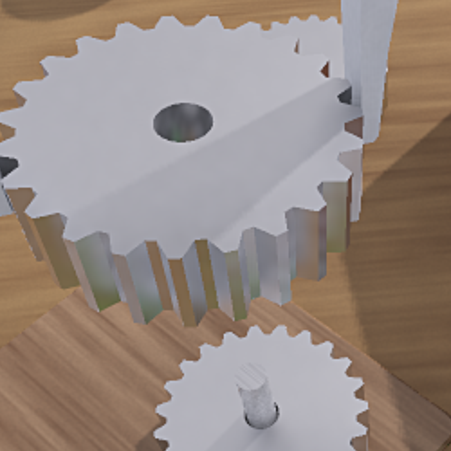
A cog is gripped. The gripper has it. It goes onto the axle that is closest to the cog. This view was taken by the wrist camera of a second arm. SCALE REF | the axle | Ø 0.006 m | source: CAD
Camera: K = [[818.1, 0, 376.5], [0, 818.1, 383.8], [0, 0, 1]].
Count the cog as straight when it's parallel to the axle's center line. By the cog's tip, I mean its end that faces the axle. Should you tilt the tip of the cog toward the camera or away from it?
away

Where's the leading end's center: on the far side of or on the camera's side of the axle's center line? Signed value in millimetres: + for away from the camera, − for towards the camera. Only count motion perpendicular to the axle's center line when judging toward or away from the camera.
-3

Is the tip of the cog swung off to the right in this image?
No.

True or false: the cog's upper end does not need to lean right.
true
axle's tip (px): [250, 376]
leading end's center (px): [196, 196]
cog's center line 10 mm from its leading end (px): [185, 135]
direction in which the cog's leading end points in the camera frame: [-0.05, 0.55, 0.83]
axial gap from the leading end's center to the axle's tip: 52 mm
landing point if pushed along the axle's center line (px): [253, 389]
